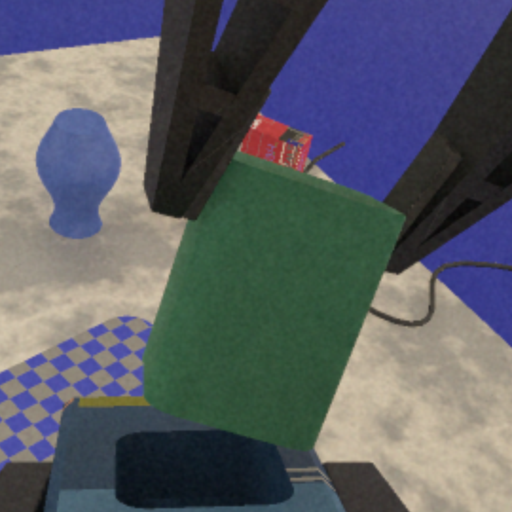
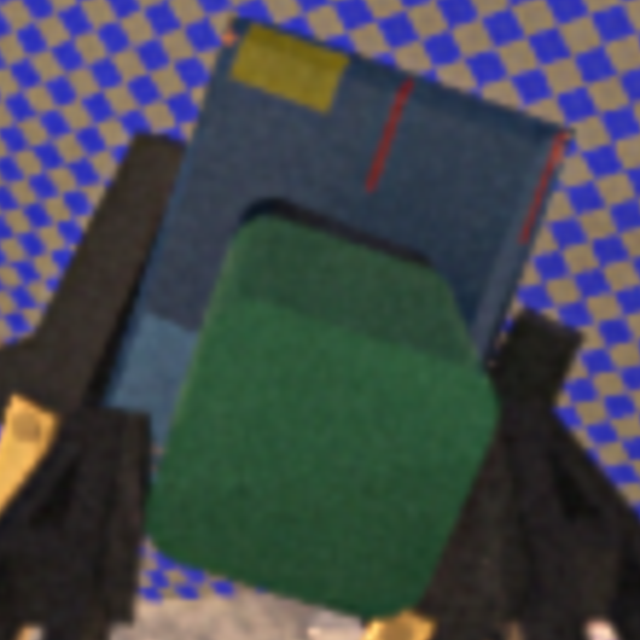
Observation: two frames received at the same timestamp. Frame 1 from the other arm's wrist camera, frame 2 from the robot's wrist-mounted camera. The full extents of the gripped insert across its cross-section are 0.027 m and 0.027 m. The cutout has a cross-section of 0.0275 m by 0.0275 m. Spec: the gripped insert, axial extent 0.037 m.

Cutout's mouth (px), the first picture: (199, 465)
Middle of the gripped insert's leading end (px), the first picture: (223, 397)
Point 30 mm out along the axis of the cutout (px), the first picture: (201, 285)
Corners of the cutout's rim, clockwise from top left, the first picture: (115, 432), (269, 428), (300, 504), (114, 509)
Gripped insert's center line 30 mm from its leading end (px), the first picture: (288, 219)
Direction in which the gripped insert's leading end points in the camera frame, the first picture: [-0.31, 0.91, 0.26]
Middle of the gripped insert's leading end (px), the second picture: (316, 350)
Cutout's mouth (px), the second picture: (313, 325)
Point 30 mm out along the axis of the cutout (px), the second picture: (231, 373)
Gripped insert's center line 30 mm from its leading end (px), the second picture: (317, 444)
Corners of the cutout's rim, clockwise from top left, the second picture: (250, 185), (451, 263), (377, 463), (184, 379)
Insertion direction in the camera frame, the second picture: [0.30, 0.07, 0.95]
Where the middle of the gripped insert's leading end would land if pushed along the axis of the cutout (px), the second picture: (342, 333)
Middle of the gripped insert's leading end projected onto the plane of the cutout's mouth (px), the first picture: (222, 463)
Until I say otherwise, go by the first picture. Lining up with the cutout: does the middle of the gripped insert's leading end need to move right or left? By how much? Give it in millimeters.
Left, 3.7 mm
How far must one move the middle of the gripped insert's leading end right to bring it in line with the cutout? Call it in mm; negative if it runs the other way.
-3.7
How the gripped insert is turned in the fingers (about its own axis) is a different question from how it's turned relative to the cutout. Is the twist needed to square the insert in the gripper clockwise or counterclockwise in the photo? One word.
counterclockwise
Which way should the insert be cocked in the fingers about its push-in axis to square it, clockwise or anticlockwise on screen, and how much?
anticlockwise, 20°
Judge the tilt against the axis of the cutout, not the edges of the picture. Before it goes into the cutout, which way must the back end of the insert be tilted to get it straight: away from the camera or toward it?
The back end must be tilted 2° toward the camera.
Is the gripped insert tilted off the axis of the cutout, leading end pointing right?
No
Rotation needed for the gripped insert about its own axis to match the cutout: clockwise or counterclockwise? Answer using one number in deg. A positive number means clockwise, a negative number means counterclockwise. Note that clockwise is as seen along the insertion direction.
-1
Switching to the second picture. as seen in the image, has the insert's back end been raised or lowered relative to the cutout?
it's been lowered.
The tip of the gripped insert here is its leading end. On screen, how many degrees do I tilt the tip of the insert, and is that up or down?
6°, down
